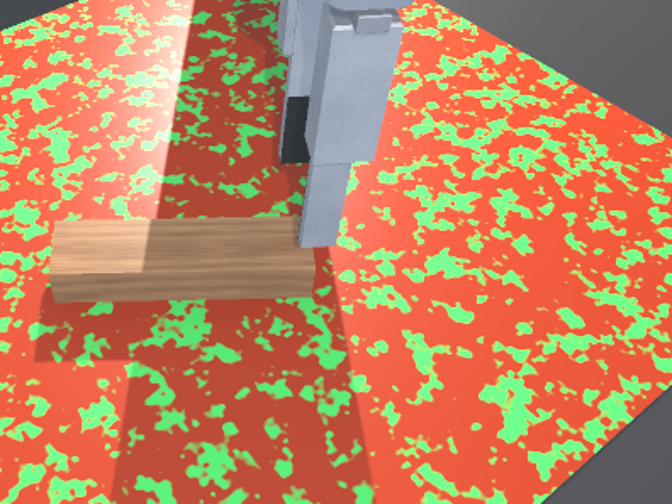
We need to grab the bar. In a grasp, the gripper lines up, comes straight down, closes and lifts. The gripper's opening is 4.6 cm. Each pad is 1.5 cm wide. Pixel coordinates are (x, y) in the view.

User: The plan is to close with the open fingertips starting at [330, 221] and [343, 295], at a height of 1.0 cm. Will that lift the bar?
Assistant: No.
